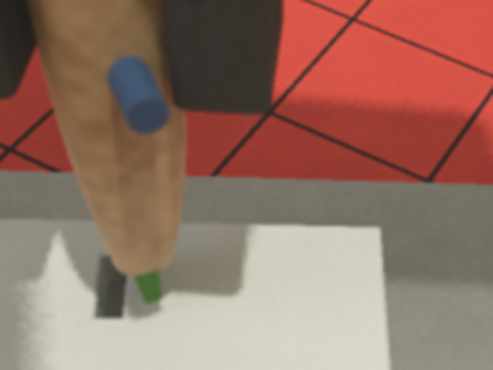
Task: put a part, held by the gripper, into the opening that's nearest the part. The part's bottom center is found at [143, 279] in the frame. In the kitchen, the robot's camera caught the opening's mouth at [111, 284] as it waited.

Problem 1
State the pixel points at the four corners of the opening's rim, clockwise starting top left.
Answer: [101, 253], [129, 253], [122, 317], [93, 316]

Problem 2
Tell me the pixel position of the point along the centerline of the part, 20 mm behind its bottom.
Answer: [123, 147]

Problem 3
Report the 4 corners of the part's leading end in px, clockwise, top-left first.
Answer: [126, 259], [141, 255], [160, 300], [145, 304]

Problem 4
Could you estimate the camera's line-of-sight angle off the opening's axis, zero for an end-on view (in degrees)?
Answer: 41°

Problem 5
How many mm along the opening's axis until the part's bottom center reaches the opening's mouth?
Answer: 2 mm

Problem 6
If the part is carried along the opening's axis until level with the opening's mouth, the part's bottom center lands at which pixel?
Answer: [144, 288]

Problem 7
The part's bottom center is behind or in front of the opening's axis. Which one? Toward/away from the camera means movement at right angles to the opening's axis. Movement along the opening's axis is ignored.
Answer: In front

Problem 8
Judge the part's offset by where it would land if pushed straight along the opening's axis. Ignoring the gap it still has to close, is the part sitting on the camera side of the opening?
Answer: Yes

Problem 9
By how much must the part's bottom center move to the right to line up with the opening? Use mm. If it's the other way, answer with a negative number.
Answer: -4

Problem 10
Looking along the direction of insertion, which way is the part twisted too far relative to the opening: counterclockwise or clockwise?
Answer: counterclockwise

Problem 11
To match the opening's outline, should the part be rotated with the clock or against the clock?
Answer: with

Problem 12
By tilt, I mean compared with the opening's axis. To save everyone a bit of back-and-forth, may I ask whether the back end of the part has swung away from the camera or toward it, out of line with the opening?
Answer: Away

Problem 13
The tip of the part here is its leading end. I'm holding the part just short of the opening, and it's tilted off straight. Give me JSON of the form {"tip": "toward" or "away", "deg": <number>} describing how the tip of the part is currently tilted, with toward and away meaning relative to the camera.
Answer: {"tip": "toward", "deg": 3}
